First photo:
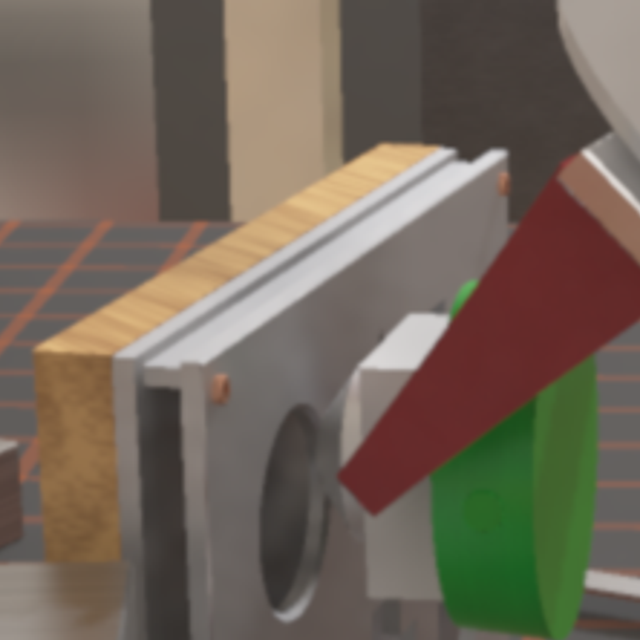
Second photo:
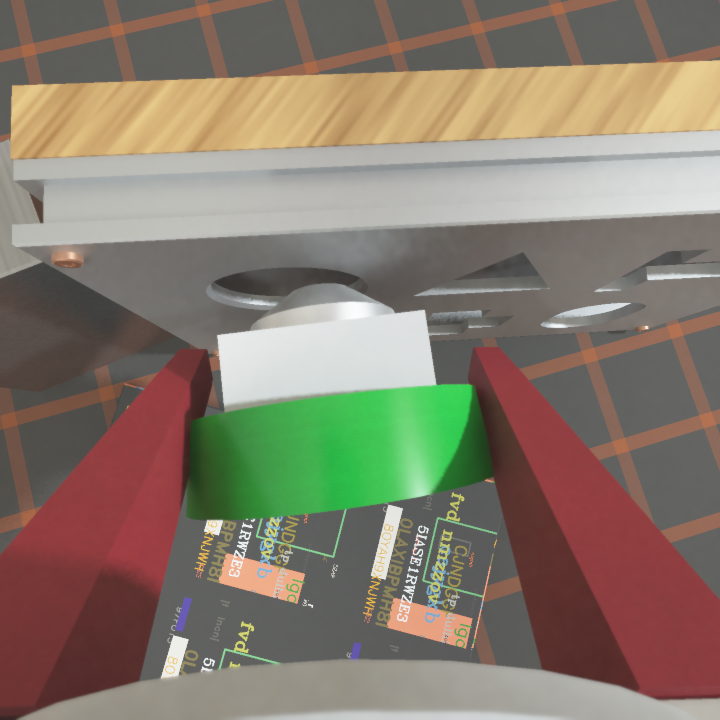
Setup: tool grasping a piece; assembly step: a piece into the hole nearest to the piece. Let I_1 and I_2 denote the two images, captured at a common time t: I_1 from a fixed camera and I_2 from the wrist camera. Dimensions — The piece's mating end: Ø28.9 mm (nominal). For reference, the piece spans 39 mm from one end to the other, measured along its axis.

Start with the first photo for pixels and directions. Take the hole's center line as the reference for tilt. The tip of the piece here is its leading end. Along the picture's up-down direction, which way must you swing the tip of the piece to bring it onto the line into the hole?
Upward
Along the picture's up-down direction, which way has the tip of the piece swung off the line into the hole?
Downward
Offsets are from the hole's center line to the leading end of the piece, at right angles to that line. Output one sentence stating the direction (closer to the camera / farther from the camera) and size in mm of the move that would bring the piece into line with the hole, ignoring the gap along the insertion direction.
Move it 4.0 mm closer to the camera.
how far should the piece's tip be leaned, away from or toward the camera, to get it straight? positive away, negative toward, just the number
+3°
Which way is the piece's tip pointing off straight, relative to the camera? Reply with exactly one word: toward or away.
toward
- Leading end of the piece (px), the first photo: (325, 450)
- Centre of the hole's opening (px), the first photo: (296, 512)
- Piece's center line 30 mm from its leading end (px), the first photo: (508, 456)
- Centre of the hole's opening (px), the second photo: (288, 292)
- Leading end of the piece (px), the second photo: (319, 292)
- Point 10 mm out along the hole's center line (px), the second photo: (290, 336)
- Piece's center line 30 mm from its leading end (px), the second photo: (337, 440)
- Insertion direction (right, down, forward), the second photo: [-0.06, -0.99, 0.13]
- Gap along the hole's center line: 2.8 mm
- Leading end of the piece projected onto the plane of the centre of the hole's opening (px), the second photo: (318, 279)
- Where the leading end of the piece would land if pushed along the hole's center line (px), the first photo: (309, 449)
